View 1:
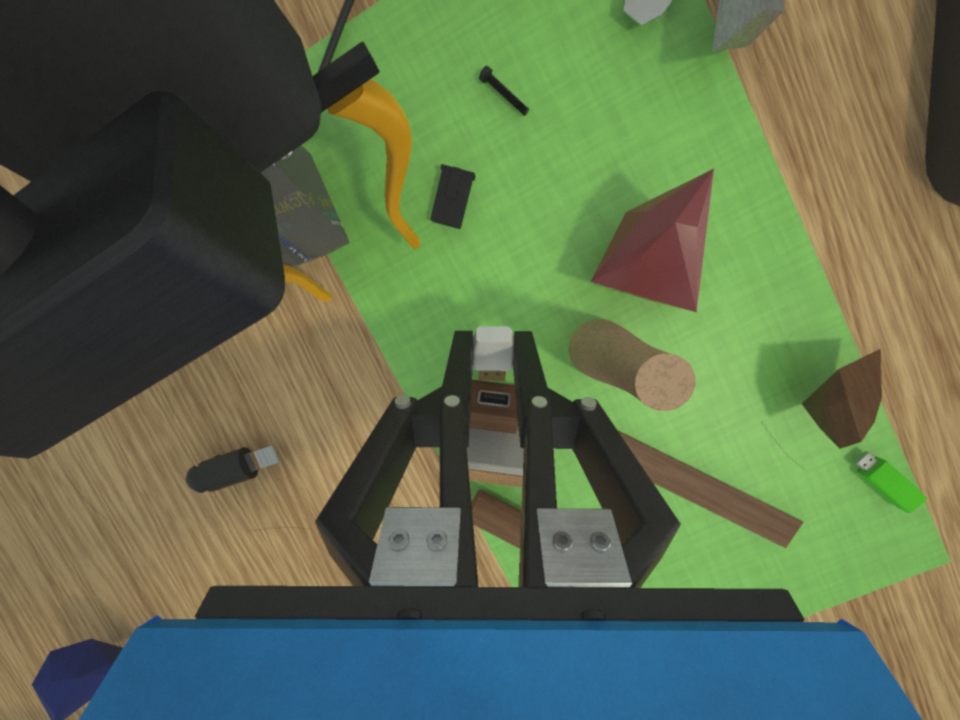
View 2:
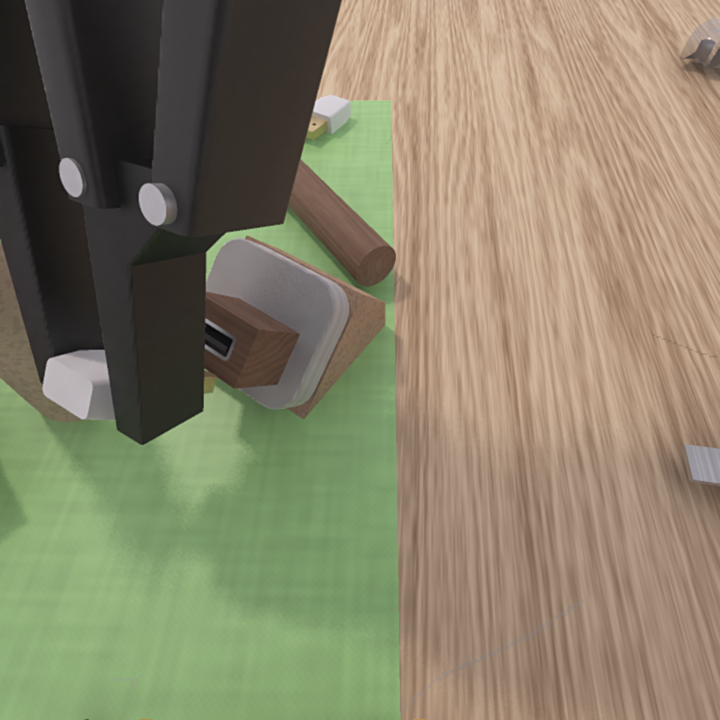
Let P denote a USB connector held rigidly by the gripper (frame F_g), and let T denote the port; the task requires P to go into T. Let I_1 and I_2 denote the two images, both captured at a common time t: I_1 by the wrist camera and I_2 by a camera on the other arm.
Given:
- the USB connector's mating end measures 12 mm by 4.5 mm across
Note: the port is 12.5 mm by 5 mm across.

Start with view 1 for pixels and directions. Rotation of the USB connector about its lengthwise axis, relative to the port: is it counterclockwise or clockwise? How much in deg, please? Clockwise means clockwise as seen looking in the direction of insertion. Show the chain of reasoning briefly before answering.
Across its tip, its midline runs from (478, 376) to (505, 376)
Matched to the port, that would run from (478, 375) to (505, 378)
So it's rolled about 7° counterclockwise
Final answer: Counterclockwise, 7°
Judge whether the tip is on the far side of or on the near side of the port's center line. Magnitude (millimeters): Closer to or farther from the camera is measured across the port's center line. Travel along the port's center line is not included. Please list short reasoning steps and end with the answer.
View 1: tip at (491, 376), port at (494, 398)
View 2: tip at (197, 375), port at (212, 337)
Let g be the gap along the axis, d the offset away from view 1's camera, and s the offset to the right in view 1
s ≈ -1.6 mm
In view 1 it looks 9.6 mm out along the axis: 0.43 g + 0.9 d + 0.01 s = 9.6
In view 2 it looks 2.8 mm out along the axis: 0.68 g + 0.24 d + 0.7 s = 2.8
Solving: g = 2.4 mm, d = 9.5 mm
Final answer: Far side, 9.5 mm
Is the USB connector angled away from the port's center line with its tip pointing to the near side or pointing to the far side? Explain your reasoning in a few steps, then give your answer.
Tip at (491, 376)
30 mm back along its center line: (493, 336)
If it were straight, that would be at (493, 339)
The difference has a component of 3.2 px to the far side
At about 2.15 px/mm, that's 3.2 / 2.15 = 1.5 mm
Its tail end leans asin(1.5 / 30) = 3° that way, so its tip points to the near side
Final answer: Near side
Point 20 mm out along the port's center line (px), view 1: (495, 376)
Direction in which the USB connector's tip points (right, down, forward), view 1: [-0.02, 0.56, 0.83]
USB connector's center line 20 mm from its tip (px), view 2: (123, 382)
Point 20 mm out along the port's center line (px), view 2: (142, 332)
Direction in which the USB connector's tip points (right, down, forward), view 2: [0.40, -0.06, 0.92]
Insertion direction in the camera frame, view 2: [0.37, -0.01, 0.93]
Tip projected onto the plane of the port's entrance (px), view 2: (204, 375)
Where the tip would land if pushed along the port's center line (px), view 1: (491, 379)
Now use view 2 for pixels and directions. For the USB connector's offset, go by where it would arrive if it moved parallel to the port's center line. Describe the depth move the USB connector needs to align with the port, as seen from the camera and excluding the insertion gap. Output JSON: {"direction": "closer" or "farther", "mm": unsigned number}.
{"direction": "closer", "mm": 2.3}
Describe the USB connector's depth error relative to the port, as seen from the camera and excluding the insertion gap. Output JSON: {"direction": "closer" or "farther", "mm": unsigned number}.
{"direction": "farther", "mm": 2.3}
